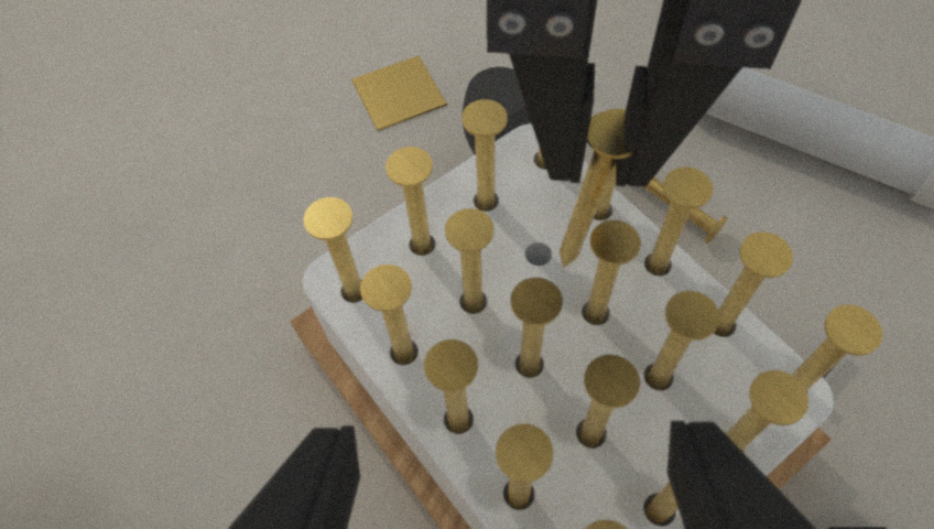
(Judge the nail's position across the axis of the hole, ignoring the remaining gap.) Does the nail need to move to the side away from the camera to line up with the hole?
Yes
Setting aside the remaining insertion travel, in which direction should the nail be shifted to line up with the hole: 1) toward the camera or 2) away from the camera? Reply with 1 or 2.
2
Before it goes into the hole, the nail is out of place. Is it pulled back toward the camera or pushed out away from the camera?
Pulled back
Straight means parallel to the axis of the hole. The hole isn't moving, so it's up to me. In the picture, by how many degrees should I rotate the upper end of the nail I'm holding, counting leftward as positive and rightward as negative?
5°
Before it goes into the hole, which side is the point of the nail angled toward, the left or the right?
It's angled toward the left.
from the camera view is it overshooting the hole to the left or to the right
to the right
